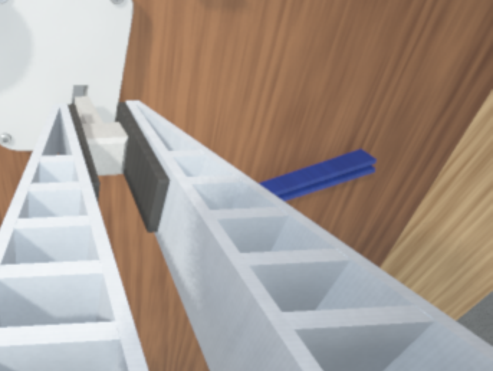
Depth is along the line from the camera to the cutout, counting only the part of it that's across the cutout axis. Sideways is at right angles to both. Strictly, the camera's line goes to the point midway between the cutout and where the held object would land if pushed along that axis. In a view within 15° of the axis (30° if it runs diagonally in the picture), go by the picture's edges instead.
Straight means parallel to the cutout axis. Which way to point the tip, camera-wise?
Toward the camera.

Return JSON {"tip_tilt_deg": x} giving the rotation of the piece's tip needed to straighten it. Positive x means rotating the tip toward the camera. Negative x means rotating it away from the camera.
{"tip_tilt_deg": 3}

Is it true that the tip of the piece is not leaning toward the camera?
Yes

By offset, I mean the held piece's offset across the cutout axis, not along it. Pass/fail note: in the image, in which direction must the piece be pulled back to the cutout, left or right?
Right

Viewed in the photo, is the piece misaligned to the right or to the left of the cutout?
Left

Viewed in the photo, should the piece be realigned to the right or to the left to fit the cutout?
Right

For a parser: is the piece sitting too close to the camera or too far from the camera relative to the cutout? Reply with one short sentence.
It is too far from the camera.

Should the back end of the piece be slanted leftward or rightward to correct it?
It should be slanted leftward.

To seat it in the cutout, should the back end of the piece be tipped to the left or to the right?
left

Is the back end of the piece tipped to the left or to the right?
right
